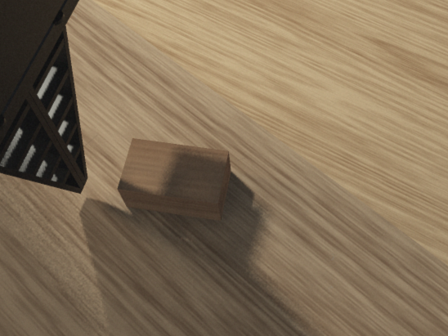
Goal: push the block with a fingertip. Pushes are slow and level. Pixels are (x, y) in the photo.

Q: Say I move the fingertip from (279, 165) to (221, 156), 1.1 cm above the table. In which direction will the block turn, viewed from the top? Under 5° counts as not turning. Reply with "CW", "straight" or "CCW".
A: CCW
